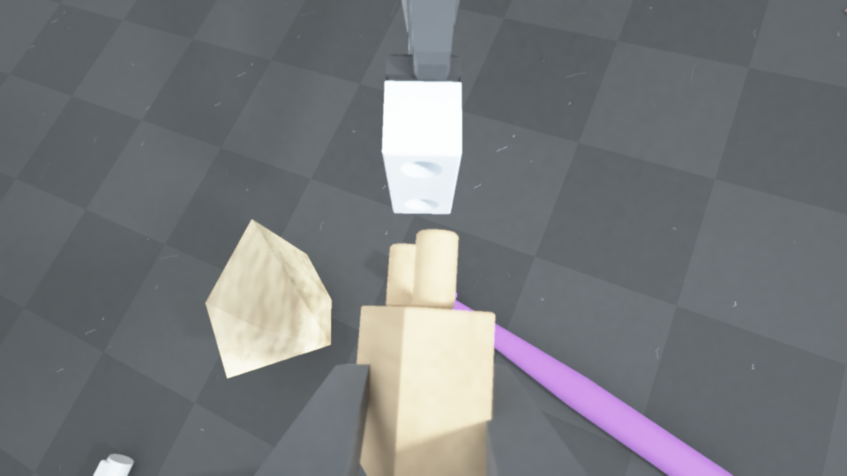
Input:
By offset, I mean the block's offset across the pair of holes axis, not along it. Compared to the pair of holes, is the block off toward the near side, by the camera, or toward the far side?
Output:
Toward the near side, 3.6 mm.

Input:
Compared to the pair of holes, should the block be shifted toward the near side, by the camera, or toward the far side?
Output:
Toward the far side, 3.6 mm.

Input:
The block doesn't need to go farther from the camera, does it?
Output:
Yes, it does.

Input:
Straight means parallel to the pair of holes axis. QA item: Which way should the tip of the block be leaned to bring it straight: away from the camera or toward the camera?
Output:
The tip should be leaned 6° away from the camera.

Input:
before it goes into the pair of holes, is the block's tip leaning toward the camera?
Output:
yes

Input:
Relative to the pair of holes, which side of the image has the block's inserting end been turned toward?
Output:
Right
